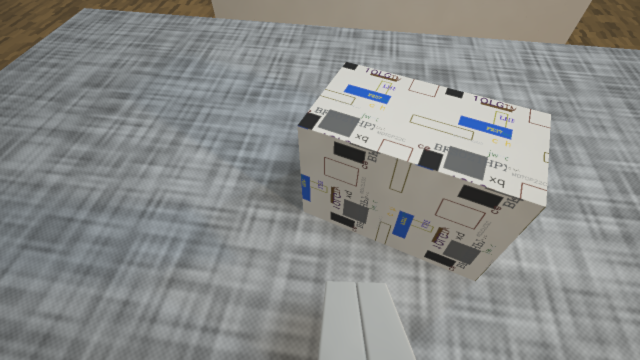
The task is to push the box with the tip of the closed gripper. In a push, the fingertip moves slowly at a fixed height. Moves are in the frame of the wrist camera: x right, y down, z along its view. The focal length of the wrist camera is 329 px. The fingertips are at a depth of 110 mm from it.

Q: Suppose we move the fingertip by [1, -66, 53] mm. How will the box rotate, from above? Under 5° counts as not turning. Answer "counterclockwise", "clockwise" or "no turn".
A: clockwise

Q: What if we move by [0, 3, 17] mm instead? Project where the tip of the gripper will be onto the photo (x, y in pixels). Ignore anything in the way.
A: [350, 296]

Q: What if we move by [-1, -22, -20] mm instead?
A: [357, 254]

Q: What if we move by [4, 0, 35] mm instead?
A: [355, 275]
